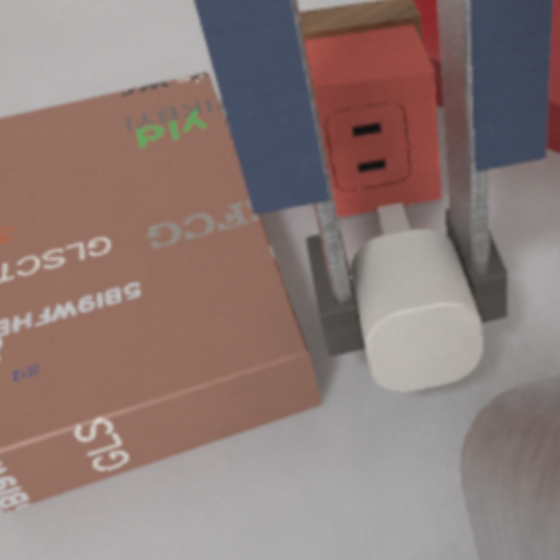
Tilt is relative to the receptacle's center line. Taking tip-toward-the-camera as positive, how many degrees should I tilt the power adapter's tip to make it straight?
3 degrees

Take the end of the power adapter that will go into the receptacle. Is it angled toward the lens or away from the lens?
Away from the lens

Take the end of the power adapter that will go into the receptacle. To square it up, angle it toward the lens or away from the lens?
Toward the lens
